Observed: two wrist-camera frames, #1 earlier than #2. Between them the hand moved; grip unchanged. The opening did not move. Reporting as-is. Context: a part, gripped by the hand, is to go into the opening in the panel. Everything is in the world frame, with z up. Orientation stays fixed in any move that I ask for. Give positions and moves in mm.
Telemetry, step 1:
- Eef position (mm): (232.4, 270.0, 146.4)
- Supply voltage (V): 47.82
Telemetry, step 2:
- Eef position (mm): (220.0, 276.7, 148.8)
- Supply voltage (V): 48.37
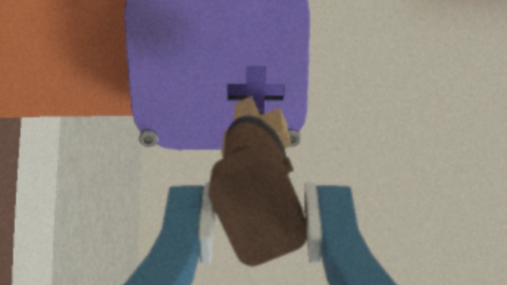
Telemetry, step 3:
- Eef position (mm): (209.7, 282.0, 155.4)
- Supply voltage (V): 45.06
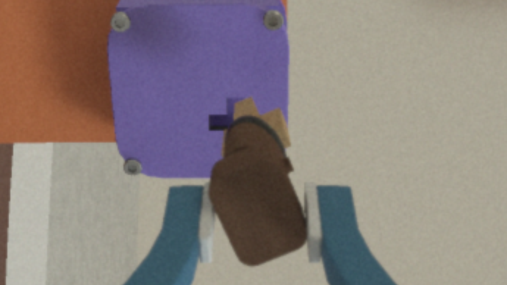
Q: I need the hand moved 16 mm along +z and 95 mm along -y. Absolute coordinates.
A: (209.7, 187.0, 171.4)

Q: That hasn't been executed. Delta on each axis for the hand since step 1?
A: (-22.7, 12.0, 9.0)

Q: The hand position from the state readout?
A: (209.7, 282.0, 155.4)
